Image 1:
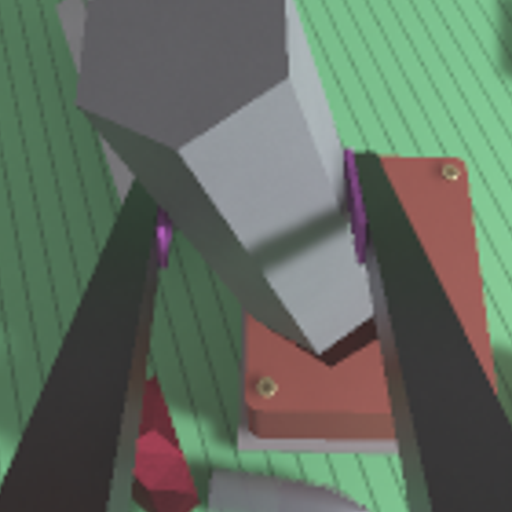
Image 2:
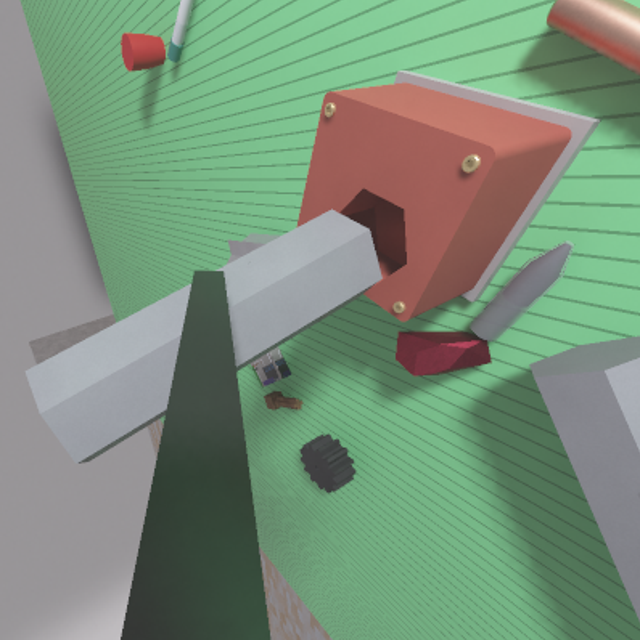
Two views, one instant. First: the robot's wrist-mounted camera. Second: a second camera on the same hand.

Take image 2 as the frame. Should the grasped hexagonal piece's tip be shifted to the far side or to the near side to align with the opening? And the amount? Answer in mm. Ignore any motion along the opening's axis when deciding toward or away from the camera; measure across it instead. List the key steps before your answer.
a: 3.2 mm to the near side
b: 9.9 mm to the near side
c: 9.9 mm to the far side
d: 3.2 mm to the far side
Image 2: tip at (345, 255), opening at (367, 239)
Image 1: tip at (314, 278), opening at (328, 291)
Let g be the gap along the axis, d the offset away from image 2's camera, and s the offset downward in image 2
s ≈ 3.1 mm
In image 2 it looks 9.5 mm out along the axis: 0.67 g + 0.74 d - 0.01 s = 9.5
In image 1 it looks -4.4 mm across the axis (right is positive): -0.82 d - 0.58 s = -4.4
Solving: g = 10.7 mm, d = 3.2 mm
Final answer: a
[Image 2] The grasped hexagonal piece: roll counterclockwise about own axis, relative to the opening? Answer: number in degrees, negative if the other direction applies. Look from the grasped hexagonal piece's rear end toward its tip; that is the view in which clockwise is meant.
+2
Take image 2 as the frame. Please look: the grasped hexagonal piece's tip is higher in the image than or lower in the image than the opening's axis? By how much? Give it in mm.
3.1 mm lower
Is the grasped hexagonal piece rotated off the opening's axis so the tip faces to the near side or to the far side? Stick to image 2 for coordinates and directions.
near side
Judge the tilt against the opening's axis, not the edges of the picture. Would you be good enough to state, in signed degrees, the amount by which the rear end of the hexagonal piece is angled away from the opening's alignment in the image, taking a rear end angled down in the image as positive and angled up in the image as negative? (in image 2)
+9°
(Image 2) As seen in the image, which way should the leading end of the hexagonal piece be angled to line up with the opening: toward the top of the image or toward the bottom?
bottom
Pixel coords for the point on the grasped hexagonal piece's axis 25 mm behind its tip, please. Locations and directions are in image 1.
(297, 248)
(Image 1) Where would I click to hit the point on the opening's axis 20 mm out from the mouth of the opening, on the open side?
(332, 268)
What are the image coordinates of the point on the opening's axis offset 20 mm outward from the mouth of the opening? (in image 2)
(331, 252)
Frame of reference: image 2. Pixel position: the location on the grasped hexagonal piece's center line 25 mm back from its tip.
(297, 283)
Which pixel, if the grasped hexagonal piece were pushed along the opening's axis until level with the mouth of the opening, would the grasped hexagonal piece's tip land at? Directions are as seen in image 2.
(363, 249)
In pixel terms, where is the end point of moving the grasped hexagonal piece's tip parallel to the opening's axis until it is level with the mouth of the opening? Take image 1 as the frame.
(312, 290)
